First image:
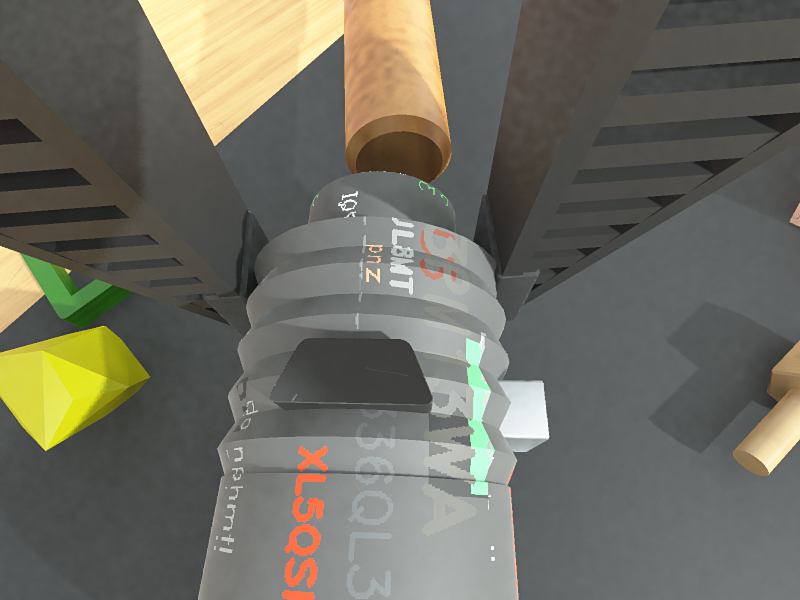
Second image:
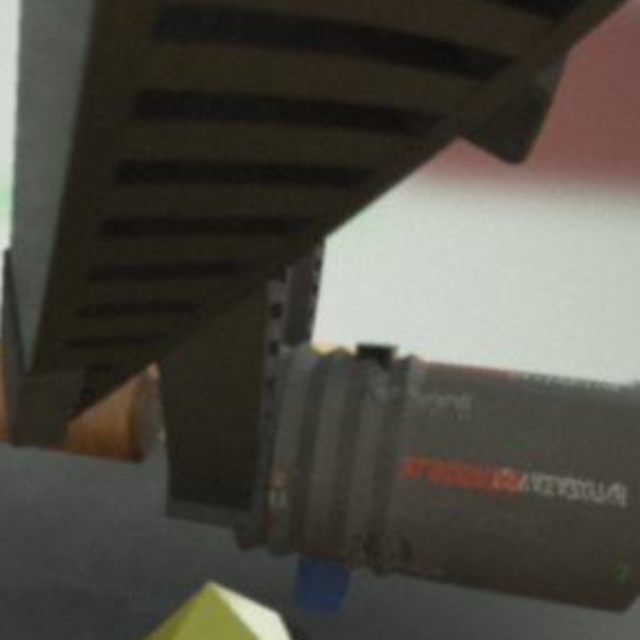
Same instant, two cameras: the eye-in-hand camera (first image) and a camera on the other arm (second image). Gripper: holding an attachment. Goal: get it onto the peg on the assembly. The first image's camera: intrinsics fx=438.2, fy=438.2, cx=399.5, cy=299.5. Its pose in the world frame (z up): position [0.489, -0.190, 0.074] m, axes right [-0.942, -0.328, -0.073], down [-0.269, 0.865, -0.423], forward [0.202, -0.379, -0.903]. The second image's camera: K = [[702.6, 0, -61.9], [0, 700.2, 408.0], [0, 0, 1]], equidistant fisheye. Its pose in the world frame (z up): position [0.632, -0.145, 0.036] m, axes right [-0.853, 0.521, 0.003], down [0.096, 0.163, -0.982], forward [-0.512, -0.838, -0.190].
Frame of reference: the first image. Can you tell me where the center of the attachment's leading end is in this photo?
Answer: [383, 220]
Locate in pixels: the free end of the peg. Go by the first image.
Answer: [399, 164]
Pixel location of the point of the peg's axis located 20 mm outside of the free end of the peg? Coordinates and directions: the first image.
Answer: [406, 249]
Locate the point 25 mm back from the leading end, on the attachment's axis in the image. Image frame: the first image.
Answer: [376, 341]
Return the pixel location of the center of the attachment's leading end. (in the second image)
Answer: [196, 436]
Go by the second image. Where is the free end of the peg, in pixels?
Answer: [152, 417]
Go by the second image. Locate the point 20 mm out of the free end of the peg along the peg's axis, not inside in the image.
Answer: [238, 428]
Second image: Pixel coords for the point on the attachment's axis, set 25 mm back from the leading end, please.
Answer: [310, 453]
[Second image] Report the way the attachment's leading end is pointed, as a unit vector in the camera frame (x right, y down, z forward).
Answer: [-0.75, -0.11, 0.65]
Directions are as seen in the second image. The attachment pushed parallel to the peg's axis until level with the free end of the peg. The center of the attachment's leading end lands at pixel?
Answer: [145, 429]
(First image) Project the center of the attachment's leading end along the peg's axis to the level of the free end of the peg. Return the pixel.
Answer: [380, 173]
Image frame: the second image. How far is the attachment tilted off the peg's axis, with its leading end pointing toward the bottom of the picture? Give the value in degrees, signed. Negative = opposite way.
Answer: 0
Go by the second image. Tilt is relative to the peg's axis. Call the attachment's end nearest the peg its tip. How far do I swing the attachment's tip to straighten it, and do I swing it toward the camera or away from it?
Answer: 5°, toward the camera
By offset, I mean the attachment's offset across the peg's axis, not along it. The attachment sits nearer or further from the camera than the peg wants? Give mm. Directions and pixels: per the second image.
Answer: Nearer, 4 mm.
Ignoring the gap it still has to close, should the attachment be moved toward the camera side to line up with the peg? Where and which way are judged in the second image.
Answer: No
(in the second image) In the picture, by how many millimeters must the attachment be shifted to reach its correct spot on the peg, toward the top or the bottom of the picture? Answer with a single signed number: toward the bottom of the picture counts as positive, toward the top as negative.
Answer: -3 mm
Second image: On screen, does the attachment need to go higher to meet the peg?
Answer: Yes
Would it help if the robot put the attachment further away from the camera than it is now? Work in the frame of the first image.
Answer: No
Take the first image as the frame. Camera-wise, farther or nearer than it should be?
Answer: Farther
